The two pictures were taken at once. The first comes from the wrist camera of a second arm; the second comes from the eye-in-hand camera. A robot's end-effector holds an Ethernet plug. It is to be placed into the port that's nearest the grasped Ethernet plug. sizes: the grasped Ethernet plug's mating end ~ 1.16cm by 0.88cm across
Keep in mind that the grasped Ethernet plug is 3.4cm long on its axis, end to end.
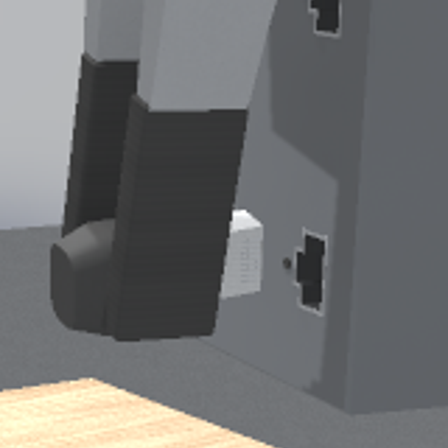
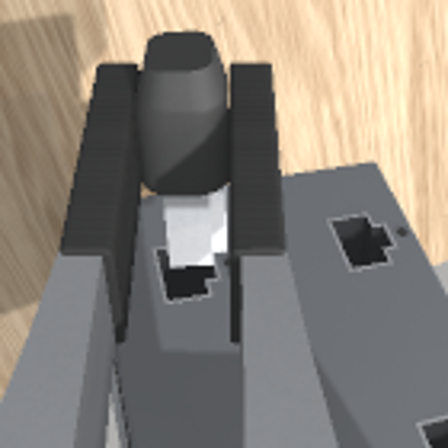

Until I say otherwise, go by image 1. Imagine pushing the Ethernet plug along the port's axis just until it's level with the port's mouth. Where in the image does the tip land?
(309, 247)

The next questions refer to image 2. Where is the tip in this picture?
(192, 243)

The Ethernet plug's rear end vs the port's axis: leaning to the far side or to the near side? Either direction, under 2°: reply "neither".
far side

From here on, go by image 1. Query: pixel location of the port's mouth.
(312, 272)

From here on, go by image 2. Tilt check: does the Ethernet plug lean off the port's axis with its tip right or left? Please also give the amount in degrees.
right, 1°

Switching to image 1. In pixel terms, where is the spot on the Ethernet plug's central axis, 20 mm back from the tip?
(142, 271)

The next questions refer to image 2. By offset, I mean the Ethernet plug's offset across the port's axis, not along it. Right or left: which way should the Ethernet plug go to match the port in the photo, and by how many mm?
Left, 2 mm

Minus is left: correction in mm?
-2 mm

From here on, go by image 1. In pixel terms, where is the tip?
(253, 250)

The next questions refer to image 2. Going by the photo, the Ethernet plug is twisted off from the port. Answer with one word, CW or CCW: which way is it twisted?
CW

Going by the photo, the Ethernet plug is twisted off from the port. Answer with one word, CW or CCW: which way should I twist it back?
CCW

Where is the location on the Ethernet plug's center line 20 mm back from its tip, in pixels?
(185, 136)

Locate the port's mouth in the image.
(181, 271)

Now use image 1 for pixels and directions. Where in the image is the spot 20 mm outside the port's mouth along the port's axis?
(204, 278)

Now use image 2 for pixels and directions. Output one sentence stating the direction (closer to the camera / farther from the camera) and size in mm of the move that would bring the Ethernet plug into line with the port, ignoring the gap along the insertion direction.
Move it 4 mm farther from the camera.

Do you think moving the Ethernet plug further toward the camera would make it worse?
Yes

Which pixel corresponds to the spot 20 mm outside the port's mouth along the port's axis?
(176, 184)

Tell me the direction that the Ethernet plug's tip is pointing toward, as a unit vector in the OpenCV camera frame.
[0.04, 0.83, 0.56]

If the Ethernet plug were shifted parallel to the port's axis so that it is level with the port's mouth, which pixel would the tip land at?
(194, 287)
